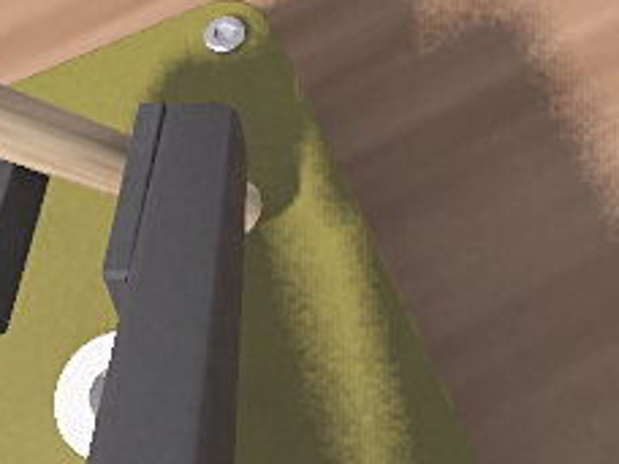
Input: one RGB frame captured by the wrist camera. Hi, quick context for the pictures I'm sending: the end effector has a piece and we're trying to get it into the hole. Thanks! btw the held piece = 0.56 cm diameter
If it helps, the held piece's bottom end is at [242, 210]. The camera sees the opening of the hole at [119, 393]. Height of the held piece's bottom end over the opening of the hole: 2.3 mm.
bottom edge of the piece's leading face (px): [242, 231]
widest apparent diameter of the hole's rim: 66 px
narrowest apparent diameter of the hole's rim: 58 px
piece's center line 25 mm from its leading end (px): [60, 143]
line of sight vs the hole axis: 20°
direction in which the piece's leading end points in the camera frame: [0.51, 0.34, 0.79]
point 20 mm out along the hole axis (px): [55, 336]
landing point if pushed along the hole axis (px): [246, 218]
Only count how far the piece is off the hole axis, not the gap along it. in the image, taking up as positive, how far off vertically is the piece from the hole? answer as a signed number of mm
+17 mm
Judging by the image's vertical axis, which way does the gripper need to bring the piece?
Down
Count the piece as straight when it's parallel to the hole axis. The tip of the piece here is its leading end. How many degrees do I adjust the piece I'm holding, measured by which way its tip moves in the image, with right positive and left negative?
-28°
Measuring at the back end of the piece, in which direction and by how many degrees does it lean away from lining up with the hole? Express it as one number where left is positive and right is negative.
+28°
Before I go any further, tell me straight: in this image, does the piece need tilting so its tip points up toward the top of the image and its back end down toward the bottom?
No
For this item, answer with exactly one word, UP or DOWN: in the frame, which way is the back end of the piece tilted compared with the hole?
DOWN
